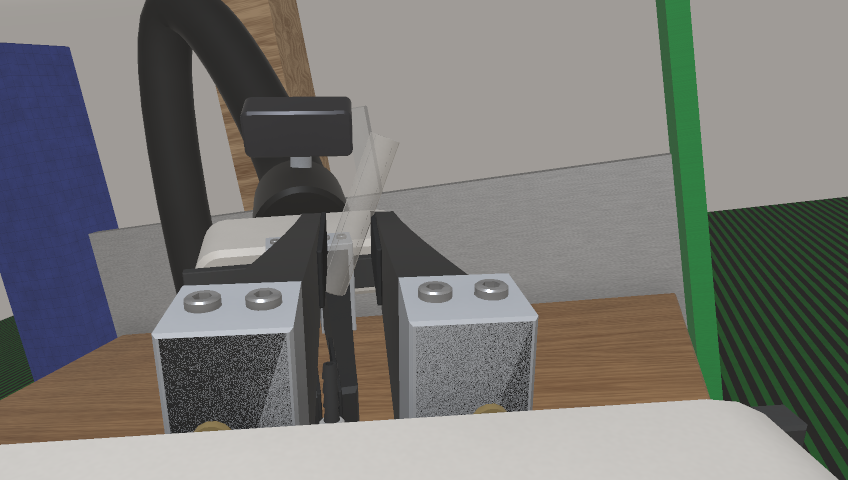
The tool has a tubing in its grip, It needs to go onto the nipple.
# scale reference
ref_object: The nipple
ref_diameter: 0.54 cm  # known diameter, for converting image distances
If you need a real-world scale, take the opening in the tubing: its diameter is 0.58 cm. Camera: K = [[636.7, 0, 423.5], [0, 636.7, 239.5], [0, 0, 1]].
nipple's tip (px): (329, 363)
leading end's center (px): (330, 289)
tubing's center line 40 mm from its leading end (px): (374, 166)
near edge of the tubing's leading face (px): (331, 294)
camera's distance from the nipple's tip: 21.6 cm
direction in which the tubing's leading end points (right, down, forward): [-0.35, 0.93, 0.15]
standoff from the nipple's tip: 28 mm
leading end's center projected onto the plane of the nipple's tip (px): (334, 375)

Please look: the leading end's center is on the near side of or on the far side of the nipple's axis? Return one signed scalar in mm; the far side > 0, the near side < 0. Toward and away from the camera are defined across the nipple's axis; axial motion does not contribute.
-11

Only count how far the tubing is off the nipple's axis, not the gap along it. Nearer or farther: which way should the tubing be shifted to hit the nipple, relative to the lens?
Farther

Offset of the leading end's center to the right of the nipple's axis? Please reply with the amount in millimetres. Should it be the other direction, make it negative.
1

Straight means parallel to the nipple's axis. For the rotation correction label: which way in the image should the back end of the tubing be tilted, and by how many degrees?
Left, 21.1°

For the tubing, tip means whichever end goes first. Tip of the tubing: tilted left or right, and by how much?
Left by 21.1°
